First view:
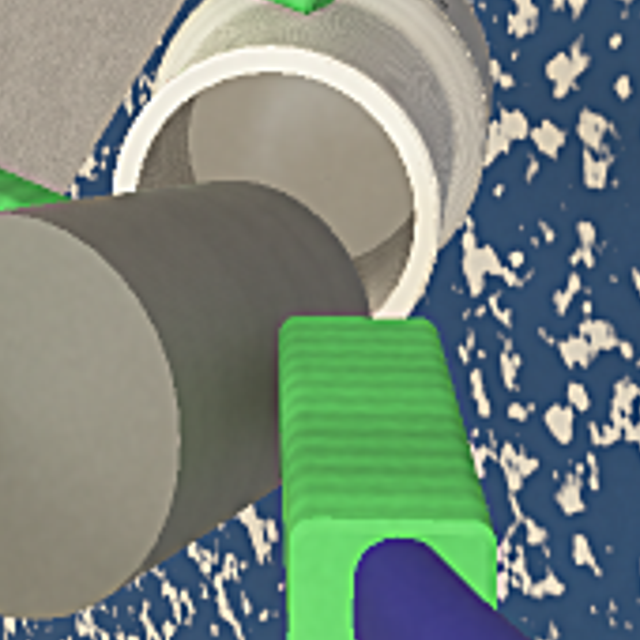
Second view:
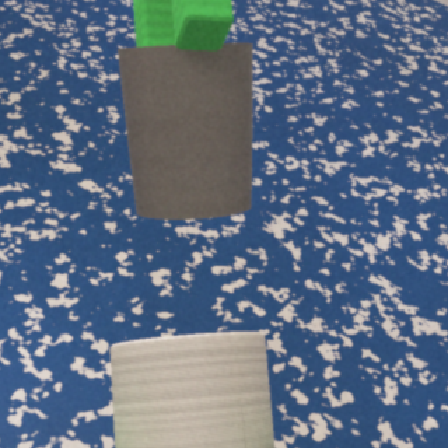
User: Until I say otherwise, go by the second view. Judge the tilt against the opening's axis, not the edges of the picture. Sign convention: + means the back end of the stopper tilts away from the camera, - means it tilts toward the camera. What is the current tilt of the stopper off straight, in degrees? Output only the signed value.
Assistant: -21
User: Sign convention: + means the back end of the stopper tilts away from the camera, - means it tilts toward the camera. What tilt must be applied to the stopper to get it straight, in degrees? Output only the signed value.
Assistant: +21
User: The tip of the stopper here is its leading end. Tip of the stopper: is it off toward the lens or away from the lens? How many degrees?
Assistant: Away from the lens, 21°
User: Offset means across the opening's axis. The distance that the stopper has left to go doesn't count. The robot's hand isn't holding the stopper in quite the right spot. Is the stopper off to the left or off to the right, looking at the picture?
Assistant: It's off to the right.
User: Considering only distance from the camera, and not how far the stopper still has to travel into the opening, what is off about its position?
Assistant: It is too far from the camera
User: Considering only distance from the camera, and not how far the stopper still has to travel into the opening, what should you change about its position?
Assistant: Move it closer to the camera
